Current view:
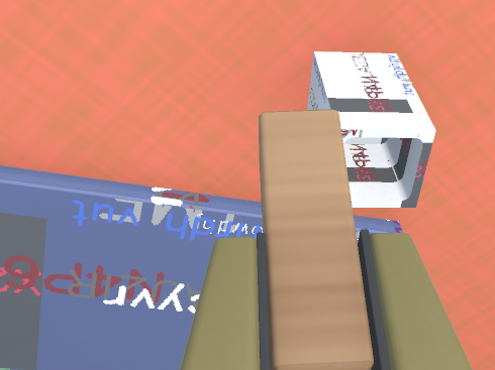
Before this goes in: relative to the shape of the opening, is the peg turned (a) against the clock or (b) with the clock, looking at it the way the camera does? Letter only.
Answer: a
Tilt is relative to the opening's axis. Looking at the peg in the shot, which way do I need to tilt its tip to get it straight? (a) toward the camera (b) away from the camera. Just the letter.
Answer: b
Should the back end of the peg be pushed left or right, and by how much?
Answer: Right, 7°
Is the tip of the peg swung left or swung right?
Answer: It's swung right.
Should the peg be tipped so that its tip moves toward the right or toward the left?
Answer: Its tip should move toward the left.
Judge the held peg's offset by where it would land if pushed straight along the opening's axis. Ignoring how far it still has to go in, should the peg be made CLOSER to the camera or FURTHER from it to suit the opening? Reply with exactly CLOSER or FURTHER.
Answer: FURTHER
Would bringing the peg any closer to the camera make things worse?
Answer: Yes
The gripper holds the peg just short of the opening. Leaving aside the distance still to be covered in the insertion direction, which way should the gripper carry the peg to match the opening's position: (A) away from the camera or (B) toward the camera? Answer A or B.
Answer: A
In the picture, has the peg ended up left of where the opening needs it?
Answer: Yes
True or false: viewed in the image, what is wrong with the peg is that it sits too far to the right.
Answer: False
